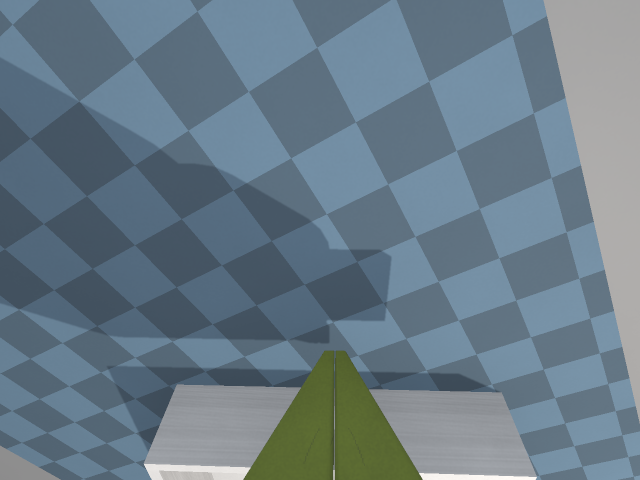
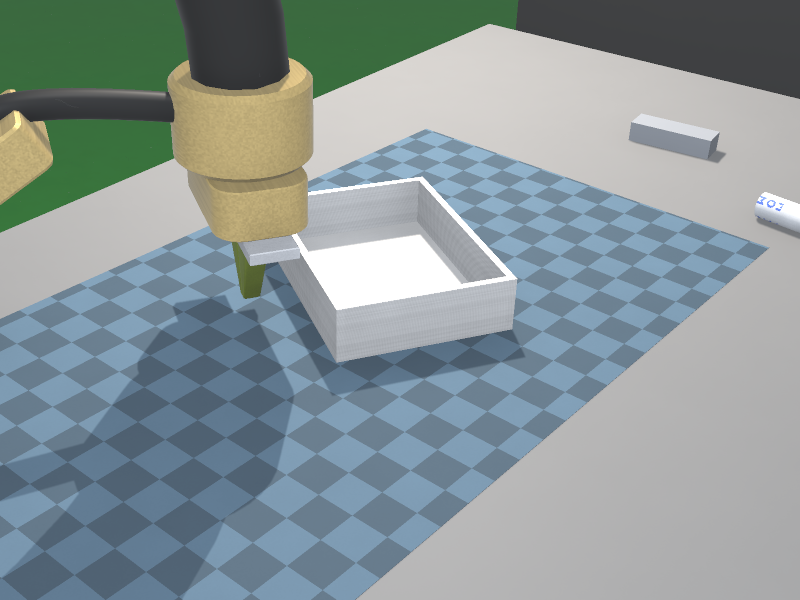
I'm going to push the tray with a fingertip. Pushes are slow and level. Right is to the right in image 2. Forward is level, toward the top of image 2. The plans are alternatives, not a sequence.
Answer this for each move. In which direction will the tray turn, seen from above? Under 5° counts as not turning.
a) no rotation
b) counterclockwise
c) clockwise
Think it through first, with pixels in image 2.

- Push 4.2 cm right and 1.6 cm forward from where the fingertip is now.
Center of mass: (383, 268)
Path: (250, 295) to (332, 281)
Looking along the push, its line passes 0.1 cm right of the center of mass.
That leaves almost no lever to turn it.
Answer: a

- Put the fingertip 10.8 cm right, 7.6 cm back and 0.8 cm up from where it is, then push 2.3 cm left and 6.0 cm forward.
Center of mass: (383, 268)
Path: (467, 373) to (415, 302)
The line of the push goes through the center of mass.
That leaves almost no lever to turn it.
Answer: a

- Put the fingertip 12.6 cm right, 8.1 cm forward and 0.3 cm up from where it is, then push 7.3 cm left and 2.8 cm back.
Center of mass: (383, 268)
Path: (483, 224) to (355, 244)
Looking along the push, its line passes 2.9 cm right of the center of mass.
Pushing on the right turns it counterclockwise.
Answer: b

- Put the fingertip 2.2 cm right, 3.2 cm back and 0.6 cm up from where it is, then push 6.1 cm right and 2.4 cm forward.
Center of mass: (383, 268)
Path: (286, 319) to (410, 297)
Looking along the push, its line passes 3.8 cm right of the center of mass.
Pushing on the right turns it counterclockwise.
Answer: b

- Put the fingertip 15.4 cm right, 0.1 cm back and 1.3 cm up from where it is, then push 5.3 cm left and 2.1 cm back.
Center of mass: (383, 268)
Path: (549, 282) to (447, 300)
Looking along the push, its line passes 5.7 cm left of the center of mass.
Pushing on the left turns it clockwise.
Answer: c
